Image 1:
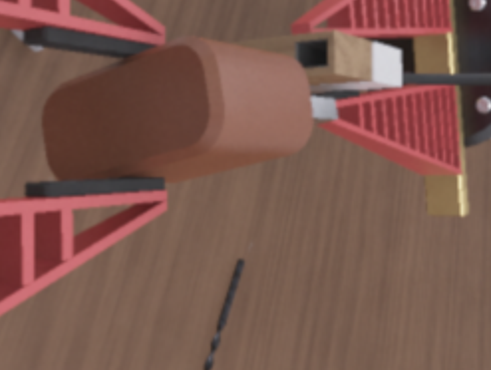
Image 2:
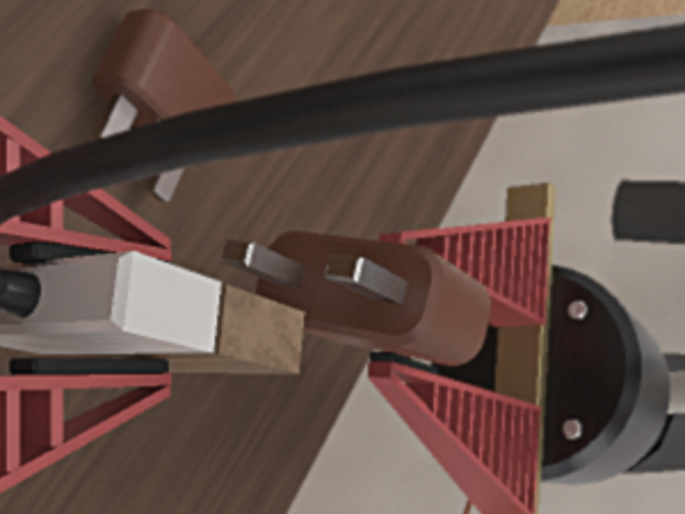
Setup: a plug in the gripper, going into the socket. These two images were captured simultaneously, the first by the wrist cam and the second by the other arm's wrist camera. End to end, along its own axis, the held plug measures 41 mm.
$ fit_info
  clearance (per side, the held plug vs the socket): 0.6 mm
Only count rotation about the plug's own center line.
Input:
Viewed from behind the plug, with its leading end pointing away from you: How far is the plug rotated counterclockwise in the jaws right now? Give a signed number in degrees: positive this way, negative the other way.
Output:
10
